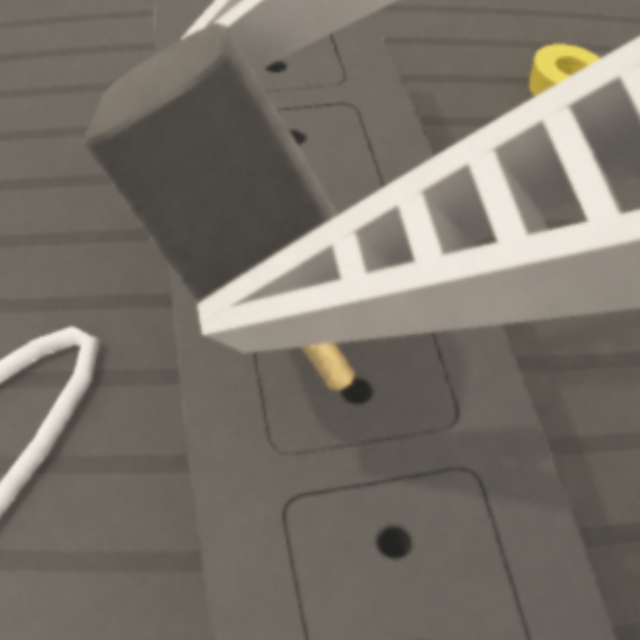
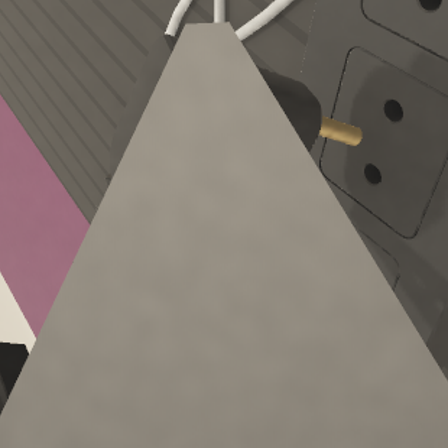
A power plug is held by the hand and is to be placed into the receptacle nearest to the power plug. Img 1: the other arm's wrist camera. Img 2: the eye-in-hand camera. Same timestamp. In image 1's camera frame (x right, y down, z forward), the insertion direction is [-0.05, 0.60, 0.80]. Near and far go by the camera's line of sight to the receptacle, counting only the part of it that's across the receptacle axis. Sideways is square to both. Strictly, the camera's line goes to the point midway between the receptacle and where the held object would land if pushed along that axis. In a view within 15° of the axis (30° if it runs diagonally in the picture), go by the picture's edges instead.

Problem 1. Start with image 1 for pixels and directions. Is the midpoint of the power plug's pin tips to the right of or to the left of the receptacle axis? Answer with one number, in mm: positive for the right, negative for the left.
-2
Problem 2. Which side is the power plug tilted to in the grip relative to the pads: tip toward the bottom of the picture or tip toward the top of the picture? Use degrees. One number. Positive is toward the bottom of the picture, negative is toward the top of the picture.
29
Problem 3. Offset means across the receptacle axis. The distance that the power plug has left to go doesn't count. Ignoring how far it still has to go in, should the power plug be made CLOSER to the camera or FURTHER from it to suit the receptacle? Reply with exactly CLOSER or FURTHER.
FURTHER
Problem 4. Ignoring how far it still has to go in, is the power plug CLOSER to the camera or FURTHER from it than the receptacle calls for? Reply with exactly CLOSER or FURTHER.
CLOSER
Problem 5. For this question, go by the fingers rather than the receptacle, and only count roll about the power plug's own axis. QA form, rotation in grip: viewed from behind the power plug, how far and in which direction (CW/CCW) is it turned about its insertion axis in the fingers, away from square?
11° CCW
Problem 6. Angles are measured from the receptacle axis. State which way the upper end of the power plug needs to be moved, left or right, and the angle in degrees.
Right, 30 degrees
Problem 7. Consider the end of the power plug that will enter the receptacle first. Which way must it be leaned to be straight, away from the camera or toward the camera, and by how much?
Away from the camera, 16°
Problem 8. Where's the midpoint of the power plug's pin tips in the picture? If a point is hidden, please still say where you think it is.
(333, 347)
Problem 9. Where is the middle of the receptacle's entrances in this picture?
(345, 344)
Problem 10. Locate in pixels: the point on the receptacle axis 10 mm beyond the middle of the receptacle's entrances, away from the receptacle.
(347, 308)
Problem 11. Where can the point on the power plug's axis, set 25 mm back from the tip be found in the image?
(254, 225)
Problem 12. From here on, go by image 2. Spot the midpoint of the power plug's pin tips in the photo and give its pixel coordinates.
(337, 170)
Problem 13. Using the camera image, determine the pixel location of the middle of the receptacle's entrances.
(381, 144)
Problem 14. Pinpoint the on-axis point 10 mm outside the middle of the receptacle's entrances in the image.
(354, 157)
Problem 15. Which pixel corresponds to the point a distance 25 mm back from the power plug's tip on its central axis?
(248, 144)
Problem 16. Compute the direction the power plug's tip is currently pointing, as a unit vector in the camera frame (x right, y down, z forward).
[0.87, 0.27, 0.41]
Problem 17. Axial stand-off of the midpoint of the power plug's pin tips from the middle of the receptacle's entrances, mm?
9 mm
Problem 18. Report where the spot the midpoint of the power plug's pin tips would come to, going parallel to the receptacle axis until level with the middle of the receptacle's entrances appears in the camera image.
(362, 157)
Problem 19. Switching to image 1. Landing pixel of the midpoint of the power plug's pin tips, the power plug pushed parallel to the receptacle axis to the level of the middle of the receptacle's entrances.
(331, 378)
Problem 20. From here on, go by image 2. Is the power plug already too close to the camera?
No
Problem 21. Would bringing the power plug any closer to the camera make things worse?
No
